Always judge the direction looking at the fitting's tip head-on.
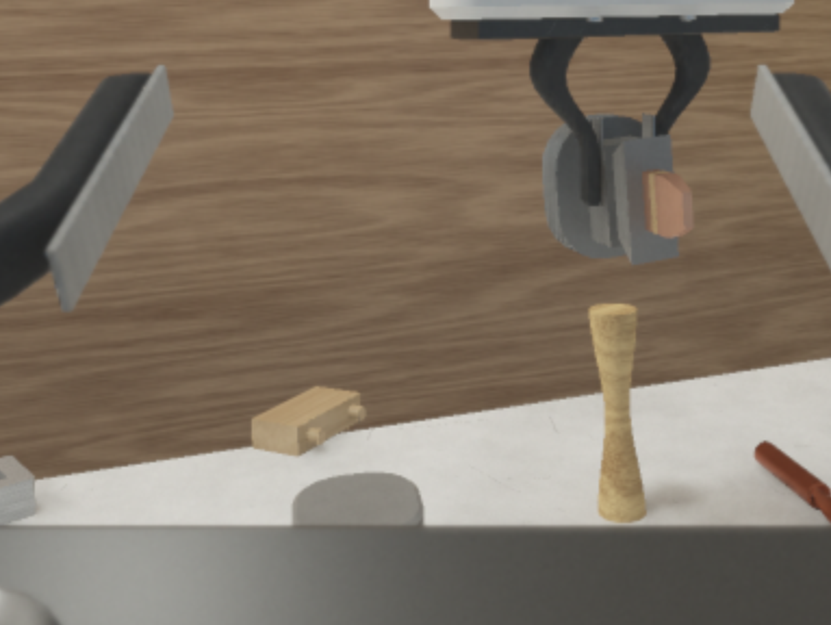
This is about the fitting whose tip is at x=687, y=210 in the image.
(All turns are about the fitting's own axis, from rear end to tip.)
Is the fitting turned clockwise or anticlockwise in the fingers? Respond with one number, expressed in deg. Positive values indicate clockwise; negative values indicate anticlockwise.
-4
